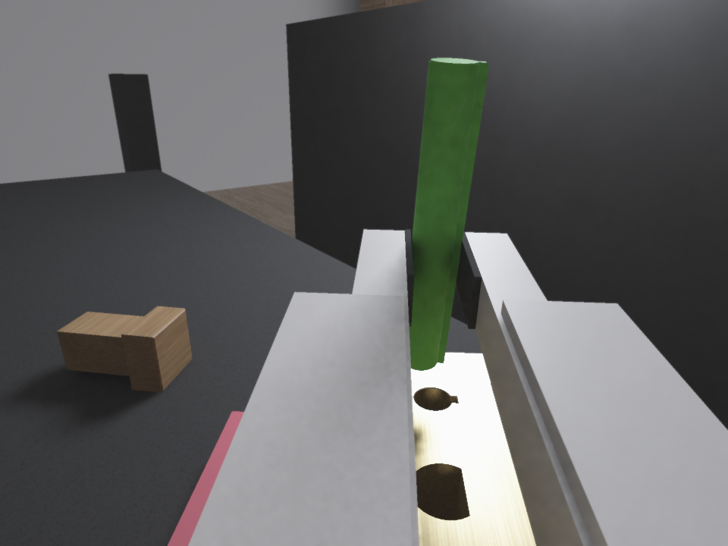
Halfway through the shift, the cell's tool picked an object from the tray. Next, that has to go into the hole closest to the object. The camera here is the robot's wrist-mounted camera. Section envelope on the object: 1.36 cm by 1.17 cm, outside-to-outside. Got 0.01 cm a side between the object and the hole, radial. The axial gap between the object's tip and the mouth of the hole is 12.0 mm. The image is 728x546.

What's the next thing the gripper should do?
Swing the object's upper end 3° to the left and 8° away from the viewer, pivoting on its tip. Move the object 5.2 mm to the right and 3.3 mm toward the viewer. Then guide it straight in.
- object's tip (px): [419, 359]
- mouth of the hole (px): [432, 398]
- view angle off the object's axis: 51°
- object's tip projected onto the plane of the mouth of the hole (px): [417, 390]
